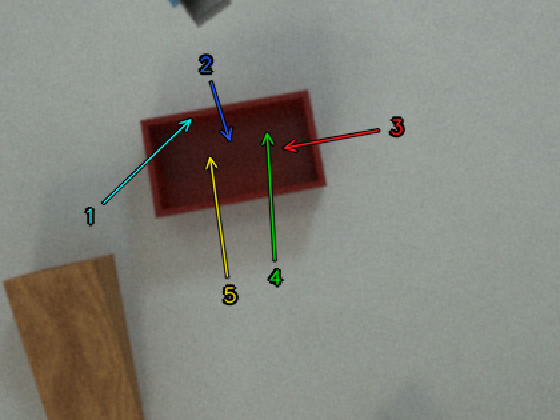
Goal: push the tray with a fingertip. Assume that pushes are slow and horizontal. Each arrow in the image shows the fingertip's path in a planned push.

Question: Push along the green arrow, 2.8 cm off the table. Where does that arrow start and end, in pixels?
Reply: From (274, 259) to (267, 133)

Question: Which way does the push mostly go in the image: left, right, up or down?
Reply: up

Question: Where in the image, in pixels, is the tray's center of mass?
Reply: (235, 155)

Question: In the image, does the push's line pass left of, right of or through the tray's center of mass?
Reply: Right of it

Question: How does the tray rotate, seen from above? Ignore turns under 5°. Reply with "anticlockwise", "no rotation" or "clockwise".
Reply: anticlockwise
